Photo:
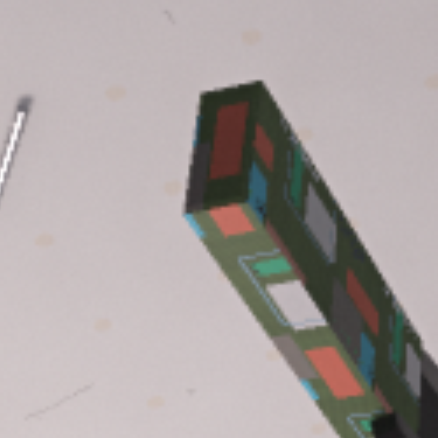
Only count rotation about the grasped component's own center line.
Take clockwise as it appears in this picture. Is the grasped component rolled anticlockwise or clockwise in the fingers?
Clockwise
